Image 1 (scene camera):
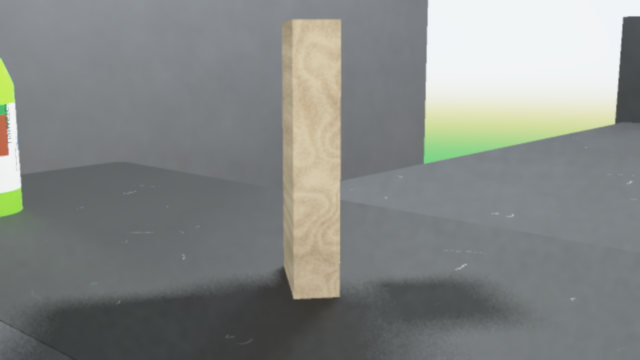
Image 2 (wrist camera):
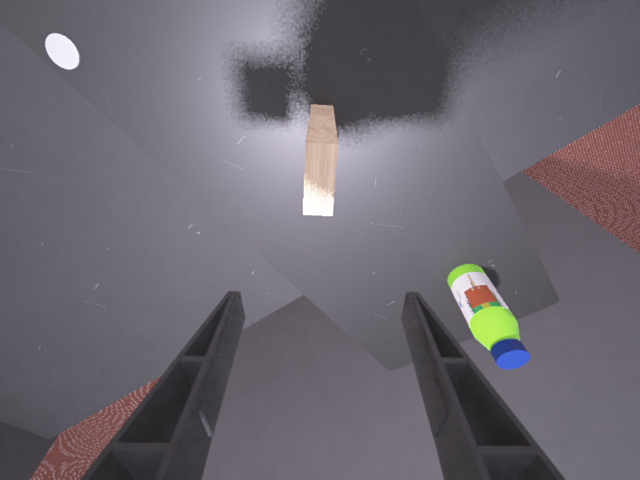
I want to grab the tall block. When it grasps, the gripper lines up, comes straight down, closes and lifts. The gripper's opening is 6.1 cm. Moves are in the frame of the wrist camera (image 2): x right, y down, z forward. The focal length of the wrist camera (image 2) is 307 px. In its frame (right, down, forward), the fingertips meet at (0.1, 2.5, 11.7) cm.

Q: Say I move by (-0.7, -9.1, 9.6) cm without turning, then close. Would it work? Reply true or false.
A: true

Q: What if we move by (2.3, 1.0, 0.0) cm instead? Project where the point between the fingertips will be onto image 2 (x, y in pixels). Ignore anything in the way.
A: (383, 331)

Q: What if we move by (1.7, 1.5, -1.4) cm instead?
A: (374, 358)

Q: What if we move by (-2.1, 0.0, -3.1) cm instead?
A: (247, 328)

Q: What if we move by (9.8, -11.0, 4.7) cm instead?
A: (506, 79)

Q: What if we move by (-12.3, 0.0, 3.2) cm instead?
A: (68, 290)

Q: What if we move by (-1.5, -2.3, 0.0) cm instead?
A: (284, 245)
